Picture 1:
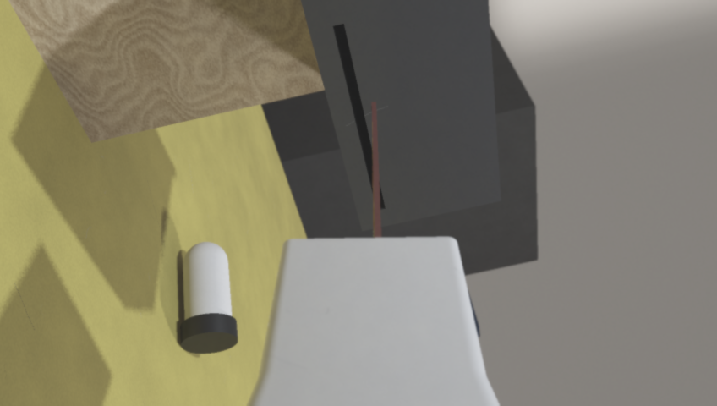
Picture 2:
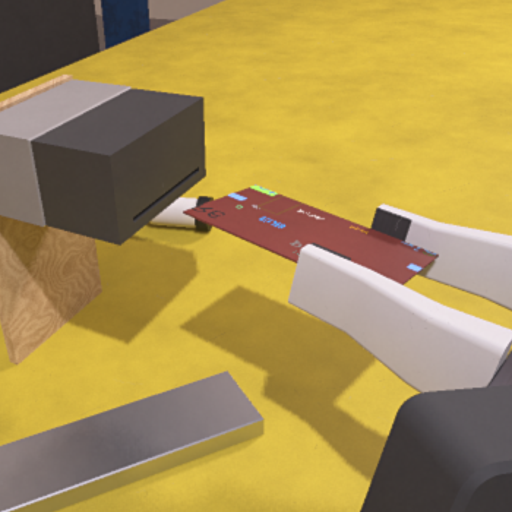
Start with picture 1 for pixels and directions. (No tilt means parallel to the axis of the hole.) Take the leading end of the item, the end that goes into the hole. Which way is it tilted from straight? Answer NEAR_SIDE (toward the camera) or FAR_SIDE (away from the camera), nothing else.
FAR_SIDE

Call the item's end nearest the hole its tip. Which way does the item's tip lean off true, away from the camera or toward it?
Away

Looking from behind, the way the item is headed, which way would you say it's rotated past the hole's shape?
Clockwise.

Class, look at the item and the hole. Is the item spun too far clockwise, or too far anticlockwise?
clockwise

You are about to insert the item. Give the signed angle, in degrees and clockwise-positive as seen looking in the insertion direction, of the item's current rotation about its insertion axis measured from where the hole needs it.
+10°

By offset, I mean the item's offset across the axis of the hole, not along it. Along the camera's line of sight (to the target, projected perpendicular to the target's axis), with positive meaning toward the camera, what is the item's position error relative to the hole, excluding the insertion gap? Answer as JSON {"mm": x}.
{"mm": -7.0}

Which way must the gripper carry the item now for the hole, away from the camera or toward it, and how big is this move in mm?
Toward the camera, 7.0 mm.

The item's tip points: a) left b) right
b
